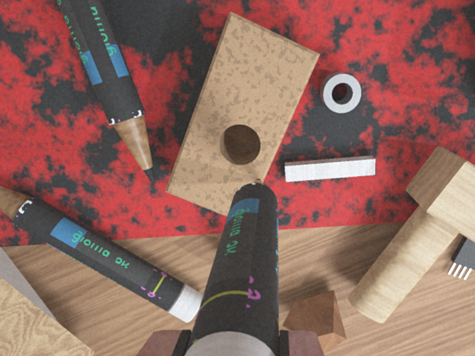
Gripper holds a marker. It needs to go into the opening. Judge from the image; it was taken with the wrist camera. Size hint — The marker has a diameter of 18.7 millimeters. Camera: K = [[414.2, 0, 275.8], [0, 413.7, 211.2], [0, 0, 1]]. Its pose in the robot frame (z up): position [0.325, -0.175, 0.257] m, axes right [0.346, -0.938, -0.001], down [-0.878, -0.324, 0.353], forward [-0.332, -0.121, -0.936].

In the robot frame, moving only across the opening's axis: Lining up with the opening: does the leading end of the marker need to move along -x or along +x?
+x
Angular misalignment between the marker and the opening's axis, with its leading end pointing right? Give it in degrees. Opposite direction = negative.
0
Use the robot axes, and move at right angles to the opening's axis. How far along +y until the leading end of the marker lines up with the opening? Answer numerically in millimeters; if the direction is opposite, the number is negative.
14
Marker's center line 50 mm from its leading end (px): [253, 218]
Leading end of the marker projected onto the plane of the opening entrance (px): [258, 179]
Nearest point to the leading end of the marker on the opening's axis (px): [239, 145]
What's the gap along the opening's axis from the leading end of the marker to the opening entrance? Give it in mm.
Hard to tell when looking along the axis: roughly 0 to 8 mm. A look from the side would settle it.
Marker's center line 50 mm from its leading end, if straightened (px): [253, 218]
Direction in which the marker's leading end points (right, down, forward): [0.00, -0.35, 0.94]
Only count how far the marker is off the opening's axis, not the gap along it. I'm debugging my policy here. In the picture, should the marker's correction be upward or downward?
Upward
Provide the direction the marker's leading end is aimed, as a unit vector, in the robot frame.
[0.00, 0.00, -1.00]
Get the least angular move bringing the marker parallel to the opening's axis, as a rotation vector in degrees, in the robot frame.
[0, 0, 0]
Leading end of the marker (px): [258, 180]
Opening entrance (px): [240, 145]
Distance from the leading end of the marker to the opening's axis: 19 mm
